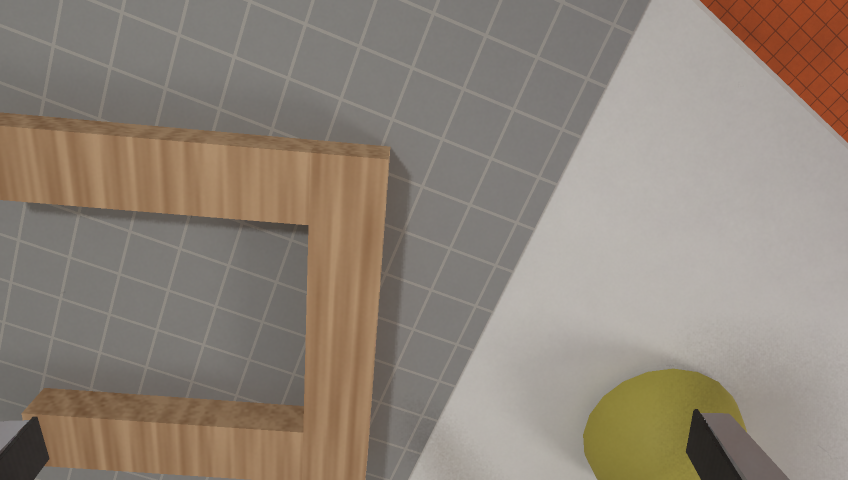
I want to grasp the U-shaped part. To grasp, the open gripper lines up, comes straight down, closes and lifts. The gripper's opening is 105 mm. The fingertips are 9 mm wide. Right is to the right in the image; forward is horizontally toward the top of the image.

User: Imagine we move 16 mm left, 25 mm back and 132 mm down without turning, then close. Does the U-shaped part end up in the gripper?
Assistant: Yes.
